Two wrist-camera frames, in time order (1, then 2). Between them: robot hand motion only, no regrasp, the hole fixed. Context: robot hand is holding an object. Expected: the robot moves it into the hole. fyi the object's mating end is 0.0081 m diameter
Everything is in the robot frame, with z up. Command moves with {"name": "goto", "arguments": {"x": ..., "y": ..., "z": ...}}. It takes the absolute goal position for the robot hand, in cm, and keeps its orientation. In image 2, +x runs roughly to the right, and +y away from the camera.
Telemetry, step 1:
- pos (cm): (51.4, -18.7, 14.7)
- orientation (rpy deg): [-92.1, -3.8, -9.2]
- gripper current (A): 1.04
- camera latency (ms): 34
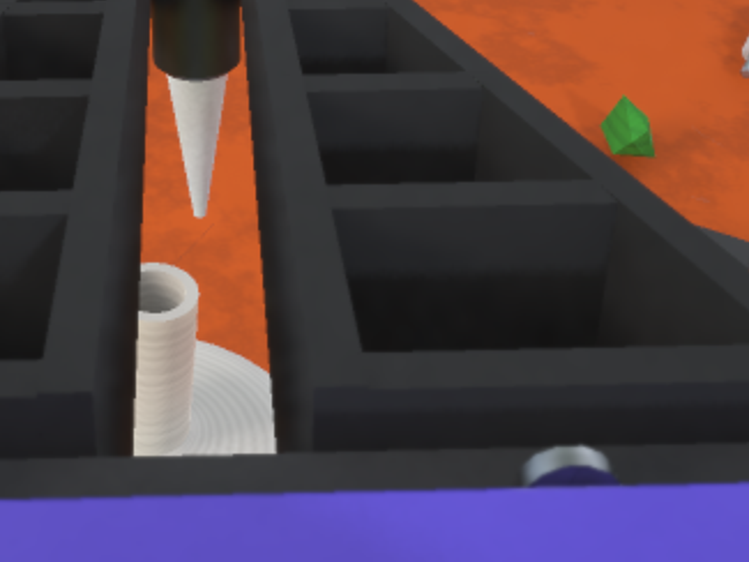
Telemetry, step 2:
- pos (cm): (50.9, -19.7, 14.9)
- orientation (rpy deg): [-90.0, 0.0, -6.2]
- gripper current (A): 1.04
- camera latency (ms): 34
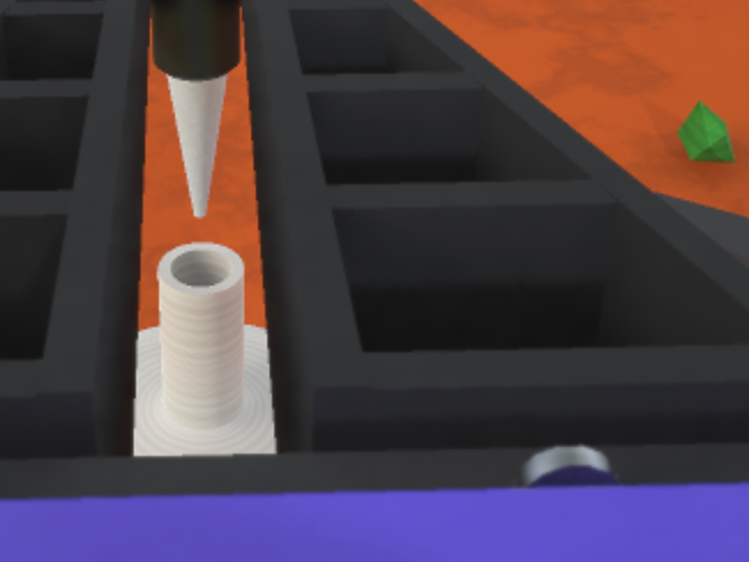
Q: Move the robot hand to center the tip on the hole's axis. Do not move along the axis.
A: {"name": "goto", "arguments": {"x": 50.9, "y": -19.7, "z": 14.9}}

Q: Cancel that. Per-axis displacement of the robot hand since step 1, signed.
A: (-0.5, -1.0, 0.2)

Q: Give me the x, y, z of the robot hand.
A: (50.9, -19.7, 14.9)
